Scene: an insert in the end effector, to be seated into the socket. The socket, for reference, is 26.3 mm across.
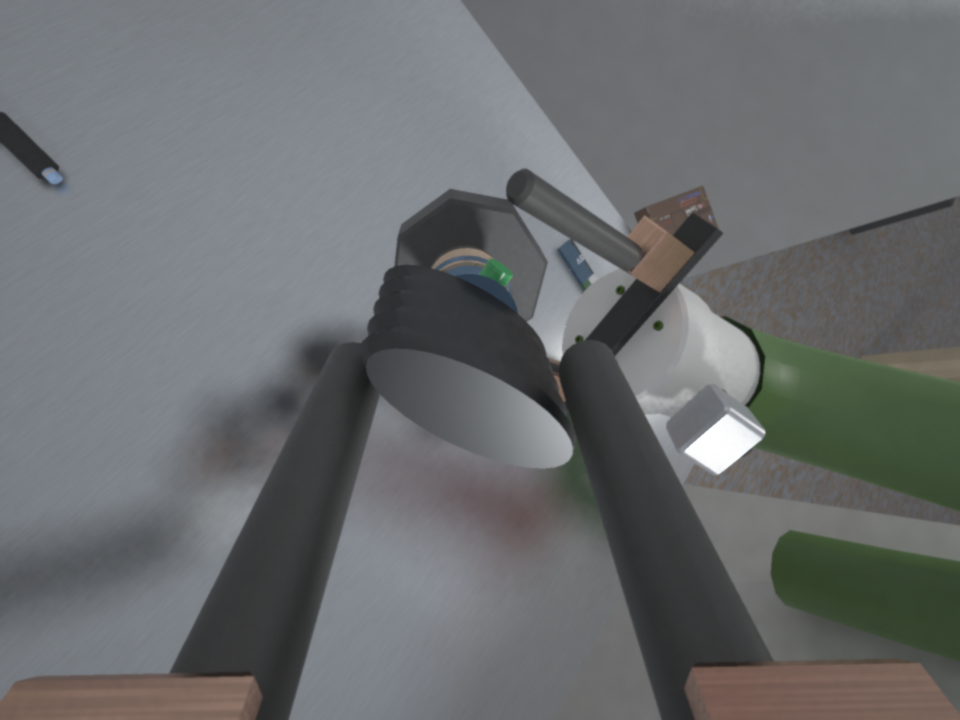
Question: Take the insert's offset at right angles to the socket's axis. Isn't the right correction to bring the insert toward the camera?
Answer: No
